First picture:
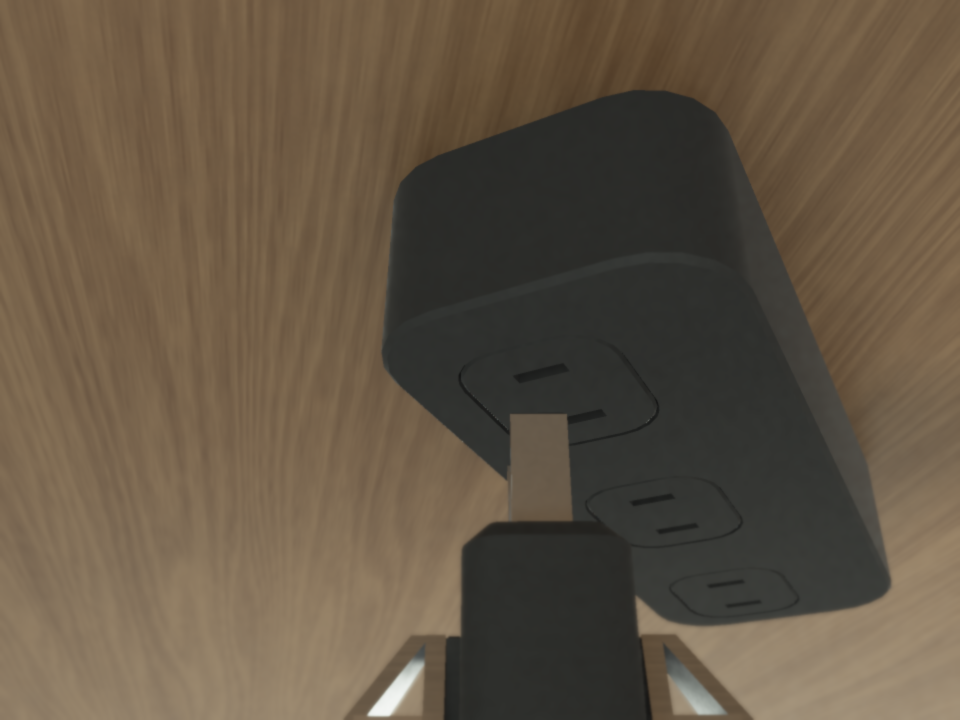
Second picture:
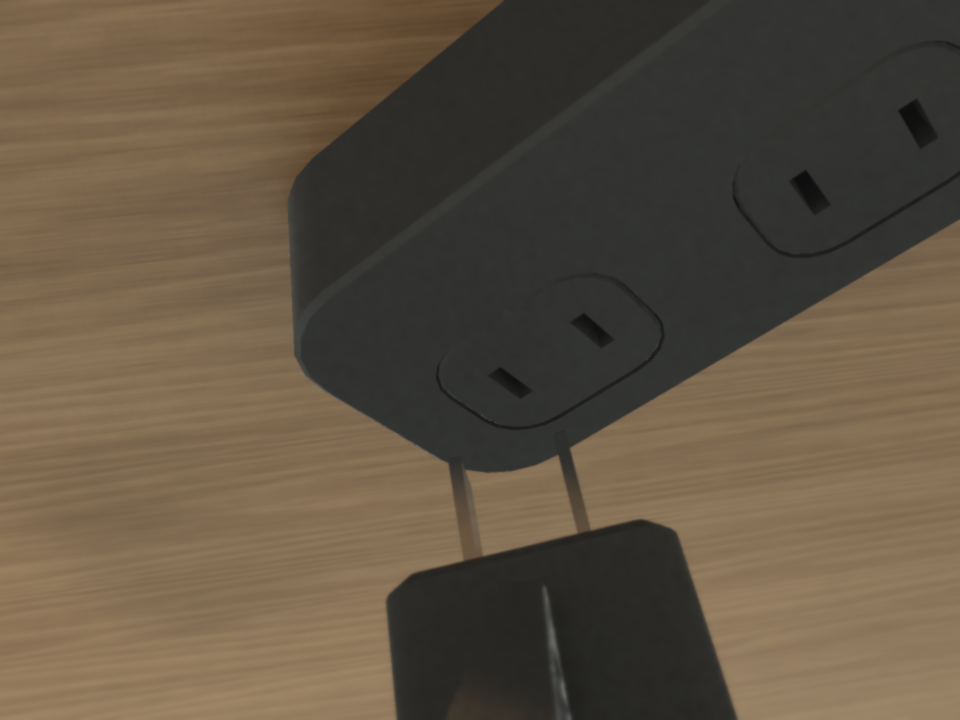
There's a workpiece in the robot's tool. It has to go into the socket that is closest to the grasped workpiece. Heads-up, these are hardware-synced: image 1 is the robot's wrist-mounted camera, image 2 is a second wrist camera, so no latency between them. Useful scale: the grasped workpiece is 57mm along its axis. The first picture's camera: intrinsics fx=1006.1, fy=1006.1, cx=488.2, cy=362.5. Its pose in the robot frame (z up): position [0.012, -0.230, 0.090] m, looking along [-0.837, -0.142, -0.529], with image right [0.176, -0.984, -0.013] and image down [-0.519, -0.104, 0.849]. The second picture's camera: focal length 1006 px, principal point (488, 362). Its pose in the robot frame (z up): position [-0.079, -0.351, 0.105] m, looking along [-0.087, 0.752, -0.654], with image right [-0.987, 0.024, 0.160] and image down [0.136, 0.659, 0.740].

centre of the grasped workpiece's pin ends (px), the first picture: (535, 441)
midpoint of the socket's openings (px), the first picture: (561, 396)
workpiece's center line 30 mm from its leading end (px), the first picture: (544, 704)
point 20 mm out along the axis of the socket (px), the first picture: (565, 542)
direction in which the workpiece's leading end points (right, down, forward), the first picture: [-0.01, -0.85, 0.53]
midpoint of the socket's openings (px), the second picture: (550, 357)
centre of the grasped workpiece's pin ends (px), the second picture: (510, 458)
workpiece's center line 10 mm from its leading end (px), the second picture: (525, 528)
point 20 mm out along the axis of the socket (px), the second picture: (587, 491)
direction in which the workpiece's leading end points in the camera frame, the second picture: [-0.15, -0.73, 0.67]
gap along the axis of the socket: 10.5 mm
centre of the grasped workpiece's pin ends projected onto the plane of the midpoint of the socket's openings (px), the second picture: (496, 391)
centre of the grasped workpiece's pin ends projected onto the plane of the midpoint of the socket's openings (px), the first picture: (534, 364)
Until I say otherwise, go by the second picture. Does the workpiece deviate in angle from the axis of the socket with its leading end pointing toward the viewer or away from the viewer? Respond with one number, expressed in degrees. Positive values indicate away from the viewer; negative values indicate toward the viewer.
1
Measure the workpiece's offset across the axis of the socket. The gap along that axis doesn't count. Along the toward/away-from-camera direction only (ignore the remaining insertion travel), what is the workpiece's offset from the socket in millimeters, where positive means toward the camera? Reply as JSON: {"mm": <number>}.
{"mm": -3.9}
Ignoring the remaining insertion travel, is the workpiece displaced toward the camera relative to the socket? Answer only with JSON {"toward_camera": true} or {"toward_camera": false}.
{"toward_camera": false}
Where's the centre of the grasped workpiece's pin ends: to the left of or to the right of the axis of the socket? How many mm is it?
left, 7.6 mm
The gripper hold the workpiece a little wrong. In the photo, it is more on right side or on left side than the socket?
Left side
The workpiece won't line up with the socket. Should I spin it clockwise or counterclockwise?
Spin it 27° counterclockwise.
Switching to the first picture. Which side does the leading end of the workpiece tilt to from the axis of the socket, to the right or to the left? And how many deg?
left, 1°
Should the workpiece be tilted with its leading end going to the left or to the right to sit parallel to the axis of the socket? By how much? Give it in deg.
right, 1°
